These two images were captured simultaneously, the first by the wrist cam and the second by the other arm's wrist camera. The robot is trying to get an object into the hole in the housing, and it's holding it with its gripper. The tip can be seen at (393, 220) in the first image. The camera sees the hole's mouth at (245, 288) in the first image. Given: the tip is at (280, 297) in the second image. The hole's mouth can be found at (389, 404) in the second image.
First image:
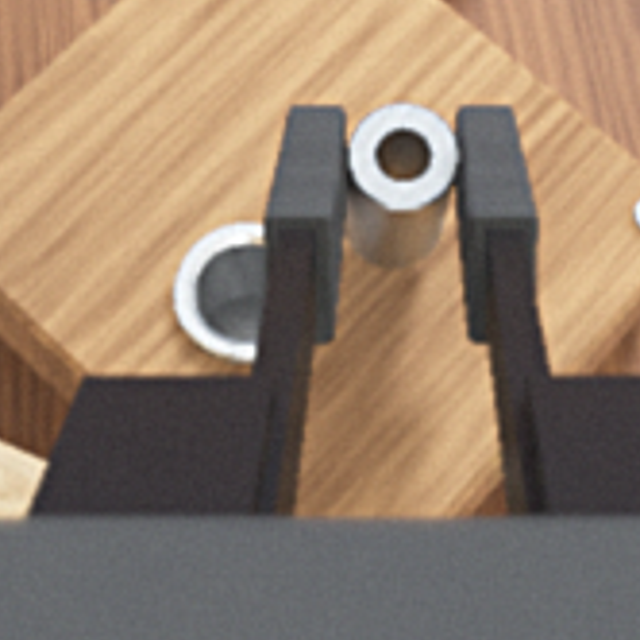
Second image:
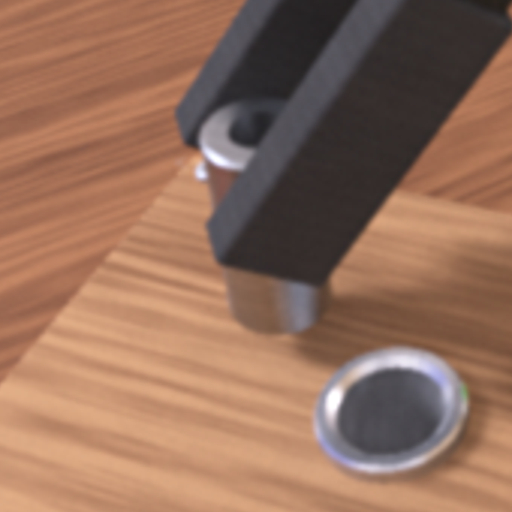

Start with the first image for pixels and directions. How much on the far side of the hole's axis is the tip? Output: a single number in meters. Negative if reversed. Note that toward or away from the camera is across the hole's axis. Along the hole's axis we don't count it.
0.008
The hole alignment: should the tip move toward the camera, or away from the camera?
toward
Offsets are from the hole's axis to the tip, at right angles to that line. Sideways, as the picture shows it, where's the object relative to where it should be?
Too far right
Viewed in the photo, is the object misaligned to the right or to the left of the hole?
Right
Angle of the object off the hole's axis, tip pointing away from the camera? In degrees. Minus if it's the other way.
5
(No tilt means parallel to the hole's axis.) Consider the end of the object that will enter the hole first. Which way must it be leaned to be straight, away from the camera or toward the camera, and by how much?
Toward the camera, 5°
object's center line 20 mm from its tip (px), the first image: (401, 169)
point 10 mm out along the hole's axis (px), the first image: (243, 260)
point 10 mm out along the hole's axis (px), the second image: (377, 343)
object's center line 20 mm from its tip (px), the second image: (262, 165)
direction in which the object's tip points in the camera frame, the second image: [-0.02, 0.78, 0.62]
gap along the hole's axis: 0.003 m
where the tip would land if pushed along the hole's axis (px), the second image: (286, 316)
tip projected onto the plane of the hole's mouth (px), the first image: (391, 230)
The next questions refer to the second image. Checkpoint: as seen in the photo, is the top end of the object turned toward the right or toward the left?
right
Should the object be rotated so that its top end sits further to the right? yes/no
no
